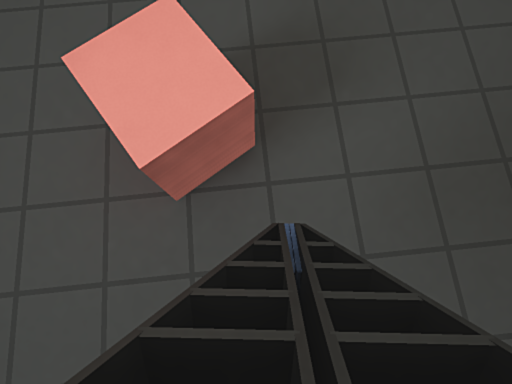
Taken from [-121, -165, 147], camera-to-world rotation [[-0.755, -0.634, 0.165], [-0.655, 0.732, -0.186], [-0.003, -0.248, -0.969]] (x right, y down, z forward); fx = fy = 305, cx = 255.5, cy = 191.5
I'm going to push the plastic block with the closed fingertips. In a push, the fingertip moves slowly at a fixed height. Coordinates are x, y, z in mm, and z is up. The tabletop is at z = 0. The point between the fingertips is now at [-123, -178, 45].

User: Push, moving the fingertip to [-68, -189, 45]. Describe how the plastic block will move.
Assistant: It slides along with almost no turn.

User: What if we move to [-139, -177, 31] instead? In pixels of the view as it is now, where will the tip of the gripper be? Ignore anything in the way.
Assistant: [315, 277]

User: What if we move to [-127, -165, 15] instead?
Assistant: [268, 279]

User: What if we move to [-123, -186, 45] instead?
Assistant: [301, 224]

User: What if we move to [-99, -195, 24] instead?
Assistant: [264, 178]

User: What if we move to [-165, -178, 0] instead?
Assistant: [350, 313]

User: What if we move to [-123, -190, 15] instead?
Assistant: [298, 226]
